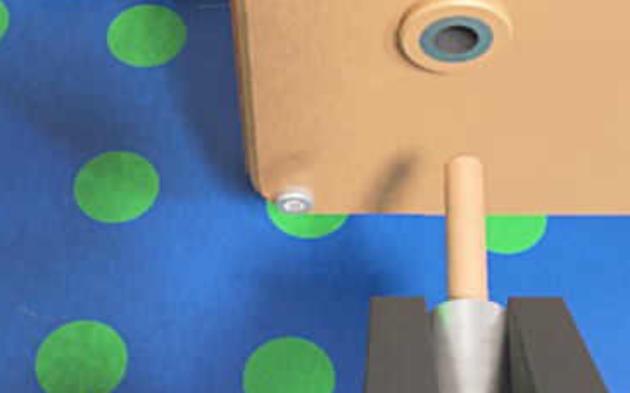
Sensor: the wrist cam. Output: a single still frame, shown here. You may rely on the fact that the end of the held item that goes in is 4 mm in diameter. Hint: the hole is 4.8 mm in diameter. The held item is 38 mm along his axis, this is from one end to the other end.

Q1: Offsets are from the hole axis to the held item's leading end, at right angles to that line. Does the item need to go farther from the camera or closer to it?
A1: Closer to the camera, by 6 mm.
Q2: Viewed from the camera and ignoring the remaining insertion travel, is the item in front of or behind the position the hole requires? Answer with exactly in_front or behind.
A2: behind
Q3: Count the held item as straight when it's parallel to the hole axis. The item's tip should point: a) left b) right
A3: a
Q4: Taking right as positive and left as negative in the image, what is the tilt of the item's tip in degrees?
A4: 2°
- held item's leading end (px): (462, 161)
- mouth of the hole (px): (456, 39)
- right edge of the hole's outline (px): (478, 37)
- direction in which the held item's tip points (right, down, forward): [0.02, -0.88, 0.48]
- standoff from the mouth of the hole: 11 mm
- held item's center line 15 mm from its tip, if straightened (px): (470, 288)
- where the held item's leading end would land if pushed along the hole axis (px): (457, 76)
